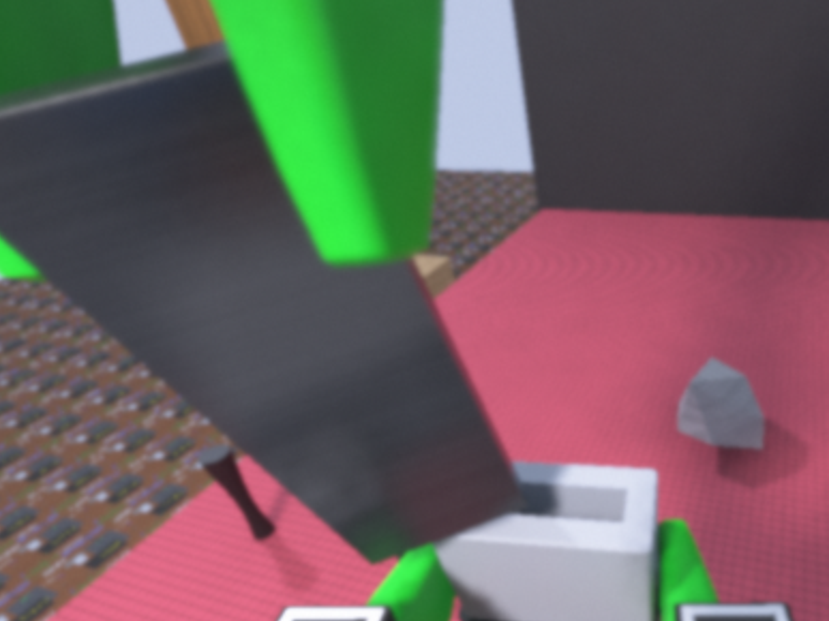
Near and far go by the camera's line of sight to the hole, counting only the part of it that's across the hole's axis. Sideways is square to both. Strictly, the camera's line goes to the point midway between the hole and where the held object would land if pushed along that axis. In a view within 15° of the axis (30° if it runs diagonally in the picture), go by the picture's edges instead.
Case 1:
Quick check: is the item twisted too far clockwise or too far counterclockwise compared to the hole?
counterclockwise

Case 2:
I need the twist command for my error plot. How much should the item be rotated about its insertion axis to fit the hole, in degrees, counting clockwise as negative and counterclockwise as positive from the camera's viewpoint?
-26°

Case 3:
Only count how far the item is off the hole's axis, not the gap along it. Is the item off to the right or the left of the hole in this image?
The left

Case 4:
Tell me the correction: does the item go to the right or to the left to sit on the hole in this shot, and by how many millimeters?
To the right, 17.5 millimeters

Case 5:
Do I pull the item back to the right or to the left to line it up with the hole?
right

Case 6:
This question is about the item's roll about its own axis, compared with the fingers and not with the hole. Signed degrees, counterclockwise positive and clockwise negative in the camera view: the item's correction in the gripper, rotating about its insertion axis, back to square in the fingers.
-25°

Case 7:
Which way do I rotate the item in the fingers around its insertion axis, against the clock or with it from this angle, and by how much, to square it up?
With the clock, 25°

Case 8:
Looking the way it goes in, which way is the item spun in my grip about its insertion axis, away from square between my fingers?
Counterclockwise

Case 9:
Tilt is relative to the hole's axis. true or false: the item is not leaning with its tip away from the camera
false

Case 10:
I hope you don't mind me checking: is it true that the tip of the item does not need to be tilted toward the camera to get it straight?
No

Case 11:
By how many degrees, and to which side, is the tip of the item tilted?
7° to the right
